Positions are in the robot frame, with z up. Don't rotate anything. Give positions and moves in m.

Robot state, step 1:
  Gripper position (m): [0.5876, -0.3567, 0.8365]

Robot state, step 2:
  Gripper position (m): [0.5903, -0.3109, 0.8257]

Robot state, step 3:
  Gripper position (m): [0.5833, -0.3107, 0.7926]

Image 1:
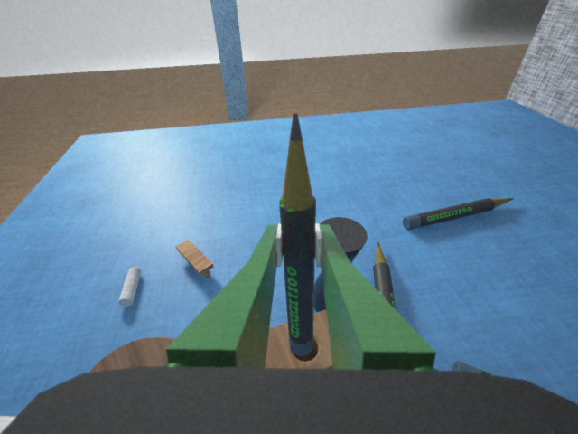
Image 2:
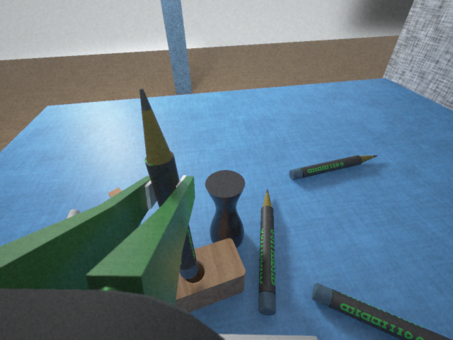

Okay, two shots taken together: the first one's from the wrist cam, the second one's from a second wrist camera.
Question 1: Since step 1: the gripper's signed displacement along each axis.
[-0.0043, 0.0460, -0.0439]
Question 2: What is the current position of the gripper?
[0.5833, -0.3107, 0.7926]
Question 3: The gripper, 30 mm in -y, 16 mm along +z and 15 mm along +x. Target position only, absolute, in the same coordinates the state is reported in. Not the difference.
[0.5983, -0.3407, 0.8086]
